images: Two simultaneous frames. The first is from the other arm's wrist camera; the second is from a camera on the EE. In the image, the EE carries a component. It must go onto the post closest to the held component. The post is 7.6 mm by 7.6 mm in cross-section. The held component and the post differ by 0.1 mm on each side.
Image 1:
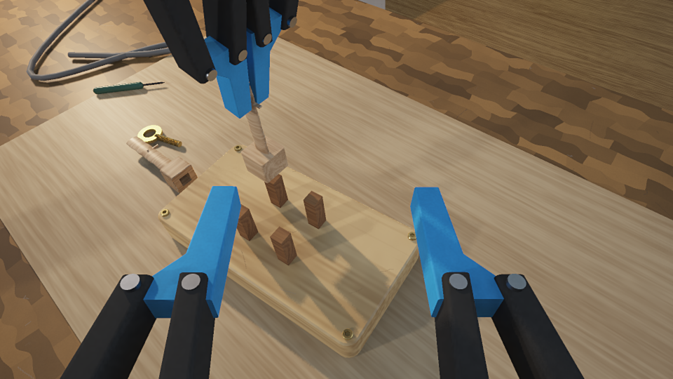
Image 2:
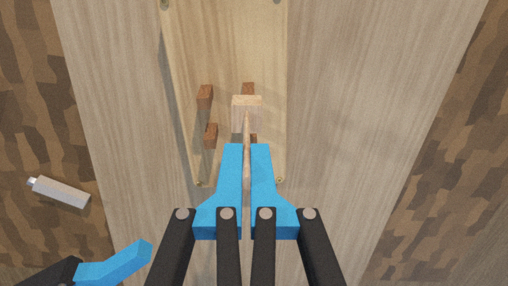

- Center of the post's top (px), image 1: (272, 177)
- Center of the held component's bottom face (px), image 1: (267, 167)
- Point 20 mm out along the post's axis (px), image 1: (265, 152)
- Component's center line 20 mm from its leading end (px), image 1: (259, 141)
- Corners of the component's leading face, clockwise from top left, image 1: (246, 170), (268, 152), (289, 164), (267, 184)
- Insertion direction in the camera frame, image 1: [0.07, 0.64, 0.77]
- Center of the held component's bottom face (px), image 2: (246, 108)
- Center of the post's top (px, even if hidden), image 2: (248, 101)
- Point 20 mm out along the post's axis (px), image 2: (249, 116)
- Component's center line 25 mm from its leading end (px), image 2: (246, 129)
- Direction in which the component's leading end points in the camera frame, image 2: [-0.02, -0.53, 0.85]
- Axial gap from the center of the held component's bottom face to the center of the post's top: 9 mm
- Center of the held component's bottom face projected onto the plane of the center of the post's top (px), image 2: (246, 101)
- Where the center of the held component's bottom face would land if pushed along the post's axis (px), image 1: (271, 178)
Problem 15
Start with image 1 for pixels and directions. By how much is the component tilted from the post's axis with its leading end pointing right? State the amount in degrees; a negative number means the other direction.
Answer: 0
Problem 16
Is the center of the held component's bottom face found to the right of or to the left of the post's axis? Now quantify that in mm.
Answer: 1 mm left
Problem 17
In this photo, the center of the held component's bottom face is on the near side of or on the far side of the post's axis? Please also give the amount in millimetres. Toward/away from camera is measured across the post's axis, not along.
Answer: 1 mm to the near side
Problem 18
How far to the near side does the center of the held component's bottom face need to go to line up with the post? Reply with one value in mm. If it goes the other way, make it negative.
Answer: -1
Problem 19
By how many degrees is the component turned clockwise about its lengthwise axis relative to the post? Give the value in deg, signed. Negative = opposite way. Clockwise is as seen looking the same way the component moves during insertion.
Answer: 5
